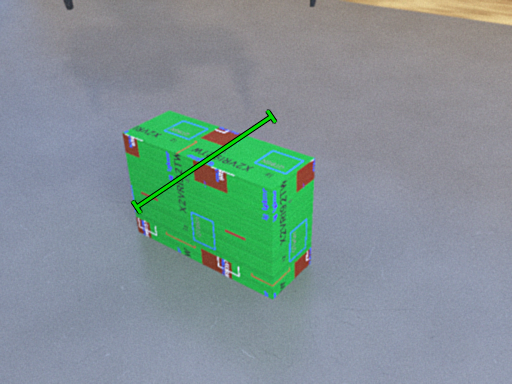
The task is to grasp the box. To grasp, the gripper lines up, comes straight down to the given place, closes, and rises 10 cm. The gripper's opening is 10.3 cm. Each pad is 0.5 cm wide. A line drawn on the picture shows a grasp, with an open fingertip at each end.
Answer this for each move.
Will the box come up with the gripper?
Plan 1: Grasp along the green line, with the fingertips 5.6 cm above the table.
Yes
